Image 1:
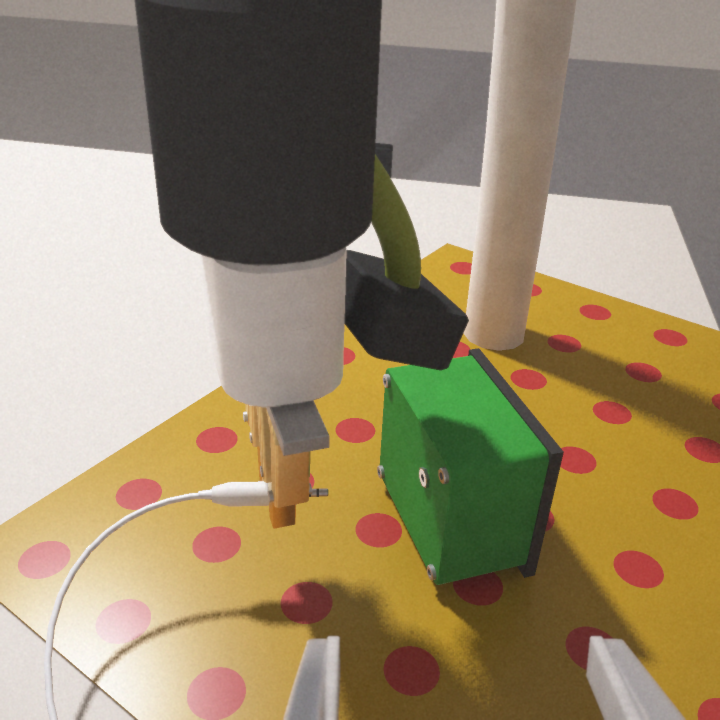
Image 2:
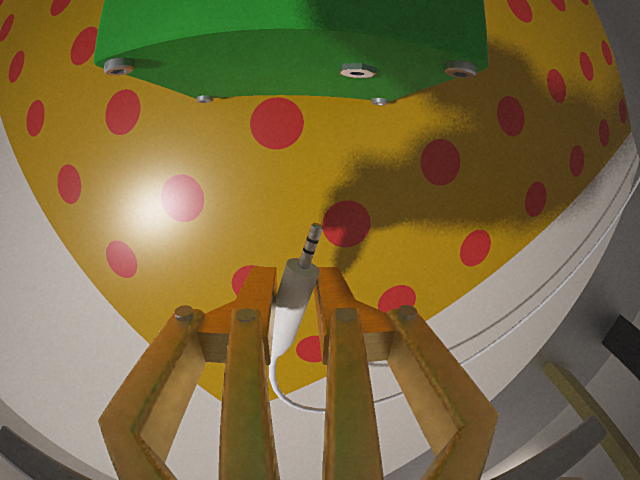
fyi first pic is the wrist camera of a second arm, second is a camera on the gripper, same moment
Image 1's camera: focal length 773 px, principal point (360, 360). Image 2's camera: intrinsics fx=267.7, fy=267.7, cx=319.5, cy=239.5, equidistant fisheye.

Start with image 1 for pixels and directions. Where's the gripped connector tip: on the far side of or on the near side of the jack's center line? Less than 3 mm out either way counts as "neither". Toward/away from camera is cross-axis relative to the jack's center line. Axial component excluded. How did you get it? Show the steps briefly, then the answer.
Image 1: tip at (328, 492), jack at (422, 477)
Image 2: tip at (317, 224), jack at (357, 73)
Let g be the gap along the axis, d the offset away from image 1's camera, and s the offset downward in image 1
s ≈ -1.6 mm
In image 1 it looks 41.6 mm out along the axis: 0.95 g + 0.32 d = 41.6
In image 2 it looks -8.7 mm across the axis (right is positive): -0.84 d + 0.54 s = -8.7
Solving: g = 40.6 mm, d = 9.3 mm
Answer: Far side

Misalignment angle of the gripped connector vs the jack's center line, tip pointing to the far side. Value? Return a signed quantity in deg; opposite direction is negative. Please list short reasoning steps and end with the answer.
If it were straight, the gripped connector would be seen about 78° from end-on
It's seen about 91° from end-on
Its tail end leans 91 - 78 = 13° to the far side, so its tip points to the near side
Answer: -13

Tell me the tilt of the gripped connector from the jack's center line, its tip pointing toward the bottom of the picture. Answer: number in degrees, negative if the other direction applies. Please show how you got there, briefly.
Tip at (328, 492)
50 mm back along its center line: (213, 494)
If it were straight, that would be at (213, 514)
The difference has a component of 20.3 px toward the top of the picture
At about 2.37 px/mm, that's 20.3 / 2.37 = 8.6 mm
Its tail end leans asin(8.6 / 50) = 10° that way, so its tip points toward the bottom of the picture
Answer: +10

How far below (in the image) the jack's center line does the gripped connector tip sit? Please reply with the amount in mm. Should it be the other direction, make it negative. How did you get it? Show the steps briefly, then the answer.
Tip at (328, 492), jack at (422, 477)
Gap along the axis ≈ 40.8 mm
Pushed straight in, it lands at (415, 475)
Its miss has a component of 3.6 px toward the top of the picture
Scale that way ≈ 2.27 px/mm
Offset = 3.6 / 2.27 = 1.6 mm
Answer: -1.6
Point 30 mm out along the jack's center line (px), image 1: (357, 490)
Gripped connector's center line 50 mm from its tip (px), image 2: (275, 348)
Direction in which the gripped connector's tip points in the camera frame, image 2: [0.31, -0.89, -0.34]
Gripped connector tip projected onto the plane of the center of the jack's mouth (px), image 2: (323, 75)
